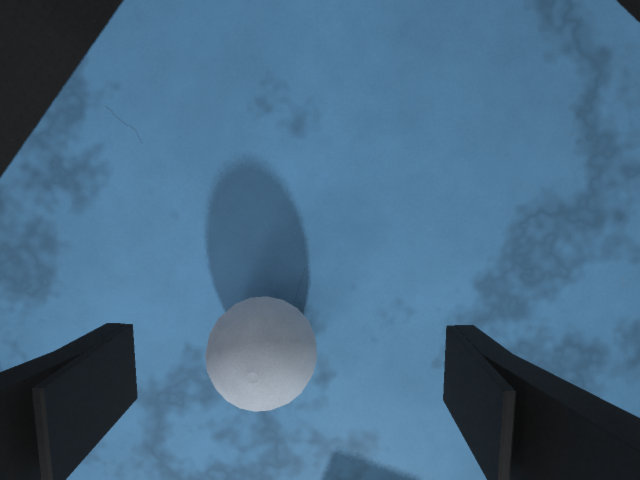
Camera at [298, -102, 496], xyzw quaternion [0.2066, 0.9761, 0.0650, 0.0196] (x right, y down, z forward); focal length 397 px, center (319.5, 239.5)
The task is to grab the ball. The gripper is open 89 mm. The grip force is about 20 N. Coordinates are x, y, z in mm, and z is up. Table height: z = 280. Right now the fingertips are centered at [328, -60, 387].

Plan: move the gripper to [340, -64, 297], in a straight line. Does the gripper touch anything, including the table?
No.
